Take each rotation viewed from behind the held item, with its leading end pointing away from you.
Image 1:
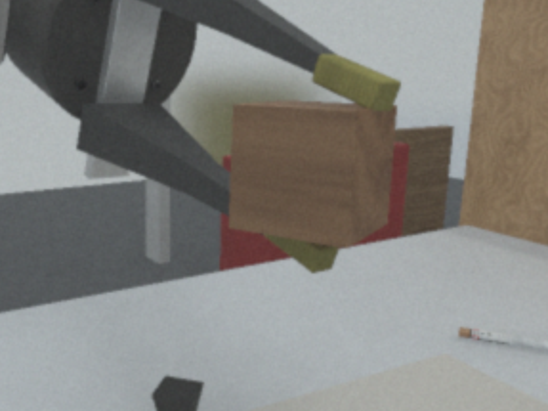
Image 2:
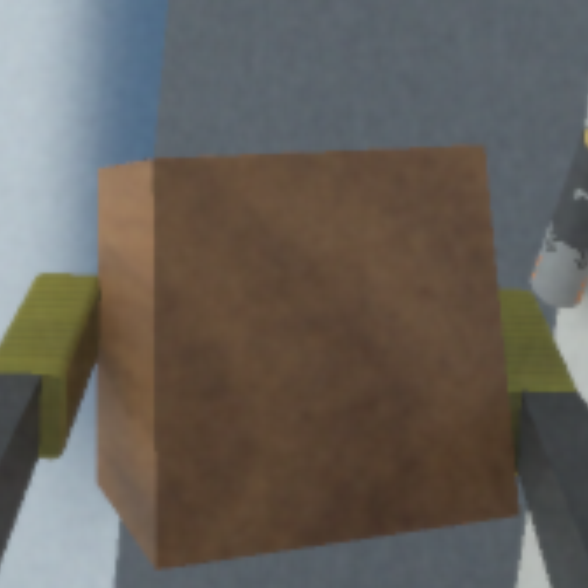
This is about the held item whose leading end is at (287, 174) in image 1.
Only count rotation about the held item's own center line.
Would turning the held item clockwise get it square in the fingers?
no
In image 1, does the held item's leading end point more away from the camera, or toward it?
toward
